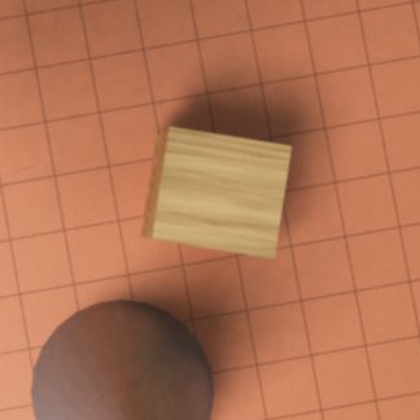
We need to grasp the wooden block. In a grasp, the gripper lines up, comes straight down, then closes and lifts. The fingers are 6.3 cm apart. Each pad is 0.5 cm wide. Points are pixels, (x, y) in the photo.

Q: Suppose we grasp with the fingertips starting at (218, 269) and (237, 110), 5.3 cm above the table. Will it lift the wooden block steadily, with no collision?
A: No.
